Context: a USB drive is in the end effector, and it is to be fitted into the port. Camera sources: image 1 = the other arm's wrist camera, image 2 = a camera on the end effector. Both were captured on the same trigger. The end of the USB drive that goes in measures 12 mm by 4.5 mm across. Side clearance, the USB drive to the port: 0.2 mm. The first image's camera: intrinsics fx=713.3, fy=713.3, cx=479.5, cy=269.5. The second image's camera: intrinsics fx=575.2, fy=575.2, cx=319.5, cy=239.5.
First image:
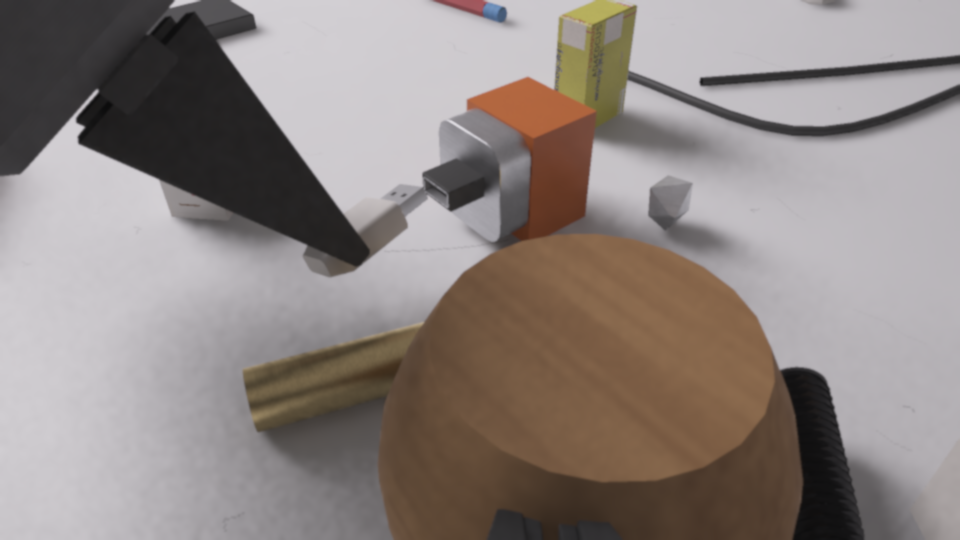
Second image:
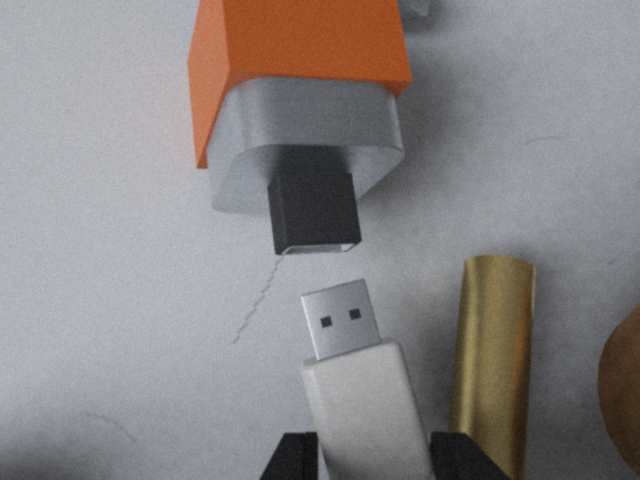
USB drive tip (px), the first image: (414, 190)
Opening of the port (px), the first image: (435, 192)
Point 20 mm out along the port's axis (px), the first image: (383, 215)
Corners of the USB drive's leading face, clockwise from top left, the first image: (399, 183), (423, 186), (429, 198), (405, 195)
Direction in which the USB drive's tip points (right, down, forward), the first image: [0.64, -0.59, 0.49]
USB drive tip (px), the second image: (331, 286)
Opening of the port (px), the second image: (318, 249)
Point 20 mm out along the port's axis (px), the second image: (332, 354)
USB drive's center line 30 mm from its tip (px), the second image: (374, 448)
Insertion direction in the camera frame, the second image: [-0.13, -0.96, 0.24]
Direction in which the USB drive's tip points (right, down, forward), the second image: [-0.26, -0.96, 0.05]
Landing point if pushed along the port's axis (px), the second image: (325, 243)
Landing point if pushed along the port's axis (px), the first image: (435, 181)

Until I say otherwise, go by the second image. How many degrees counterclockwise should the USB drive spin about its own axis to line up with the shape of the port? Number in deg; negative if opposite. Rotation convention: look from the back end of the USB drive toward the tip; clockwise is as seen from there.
-18

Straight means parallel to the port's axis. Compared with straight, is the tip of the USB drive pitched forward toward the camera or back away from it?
The tip is pitched forward toward the camera.

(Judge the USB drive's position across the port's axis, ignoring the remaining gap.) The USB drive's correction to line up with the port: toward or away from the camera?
Away

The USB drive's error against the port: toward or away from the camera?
Toward

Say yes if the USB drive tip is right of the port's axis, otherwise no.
Yes

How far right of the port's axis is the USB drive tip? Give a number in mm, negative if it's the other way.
1.5
